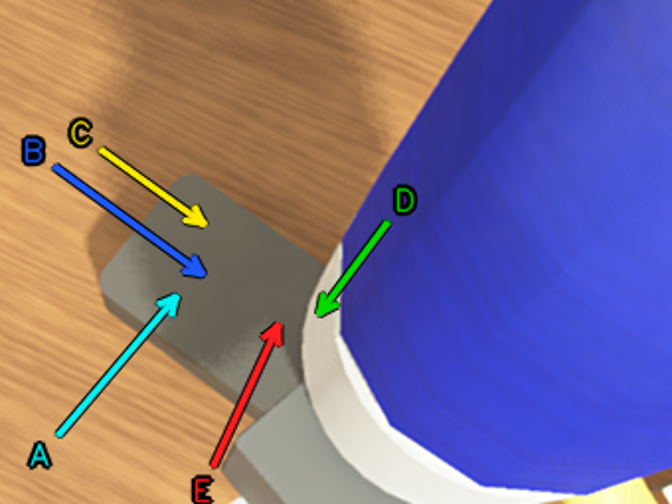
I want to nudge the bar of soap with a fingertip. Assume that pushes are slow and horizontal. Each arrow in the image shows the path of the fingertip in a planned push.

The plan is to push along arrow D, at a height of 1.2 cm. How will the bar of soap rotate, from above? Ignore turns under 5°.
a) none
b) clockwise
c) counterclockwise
b
